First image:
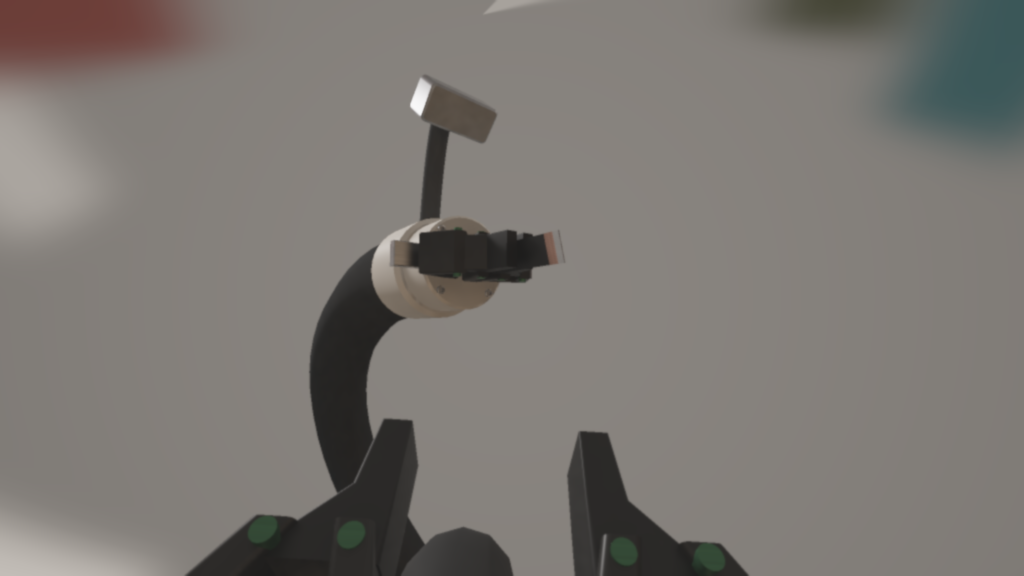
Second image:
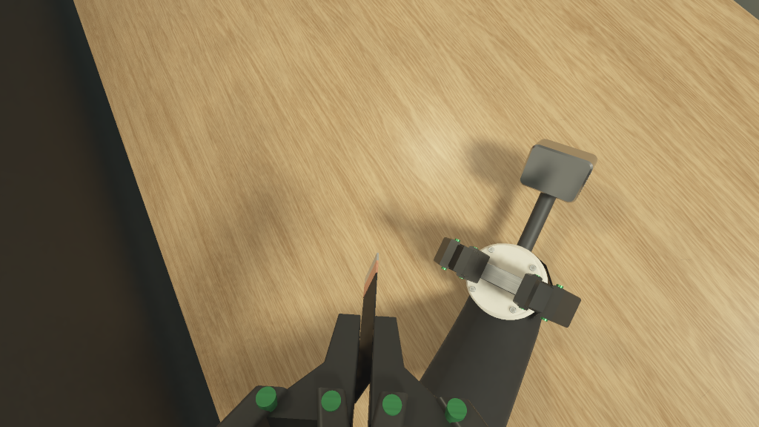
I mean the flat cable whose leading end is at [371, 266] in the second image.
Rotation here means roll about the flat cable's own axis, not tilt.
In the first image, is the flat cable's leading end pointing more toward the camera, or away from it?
Toward

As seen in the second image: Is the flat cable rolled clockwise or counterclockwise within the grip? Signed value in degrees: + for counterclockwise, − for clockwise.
-15

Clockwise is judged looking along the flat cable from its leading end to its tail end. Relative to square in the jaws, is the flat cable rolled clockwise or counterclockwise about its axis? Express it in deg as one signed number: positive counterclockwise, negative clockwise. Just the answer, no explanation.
15

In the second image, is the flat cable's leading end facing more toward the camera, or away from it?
Away

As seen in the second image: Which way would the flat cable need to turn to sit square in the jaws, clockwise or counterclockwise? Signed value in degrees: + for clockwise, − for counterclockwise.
-15
